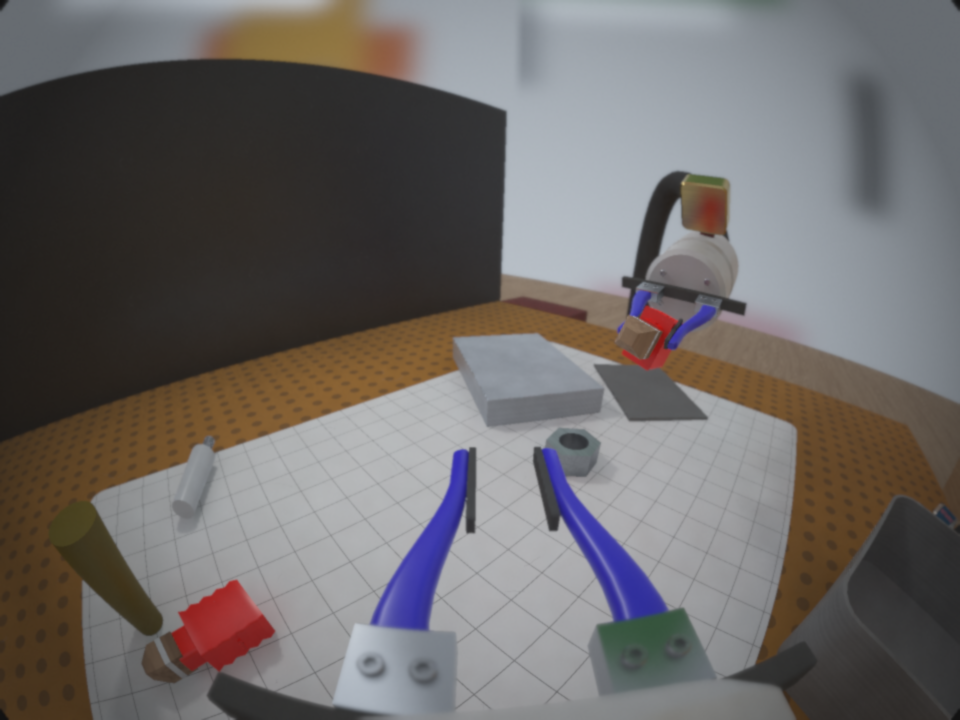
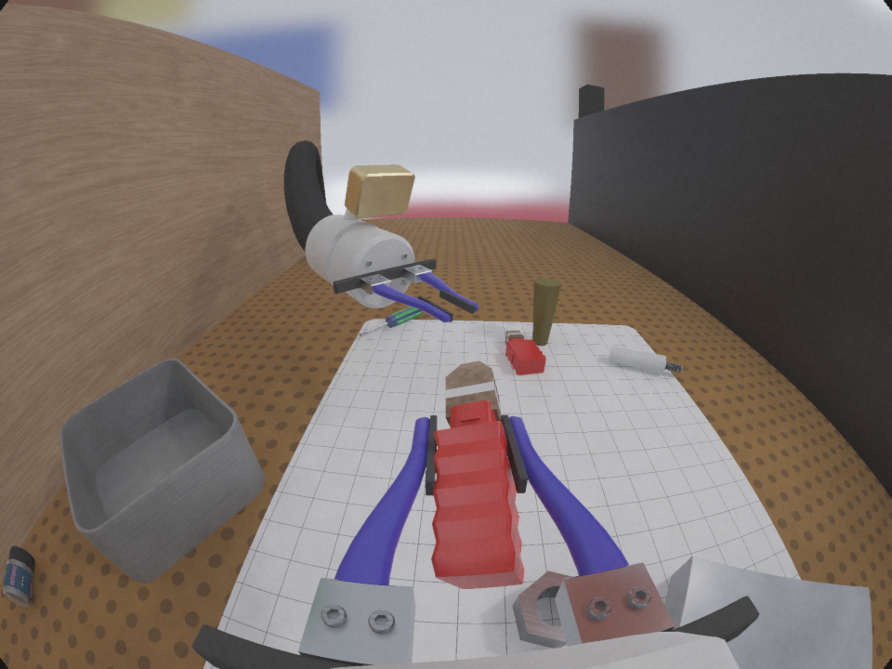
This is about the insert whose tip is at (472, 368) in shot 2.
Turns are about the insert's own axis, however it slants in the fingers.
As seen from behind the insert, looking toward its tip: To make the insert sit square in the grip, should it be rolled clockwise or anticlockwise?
Clockwise

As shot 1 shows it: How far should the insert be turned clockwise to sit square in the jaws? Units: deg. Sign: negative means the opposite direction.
-15

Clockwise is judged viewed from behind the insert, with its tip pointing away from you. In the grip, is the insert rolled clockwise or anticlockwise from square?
Anticlockwise

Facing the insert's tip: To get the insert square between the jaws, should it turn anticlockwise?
Yes

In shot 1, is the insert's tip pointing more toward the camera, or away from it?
Toward
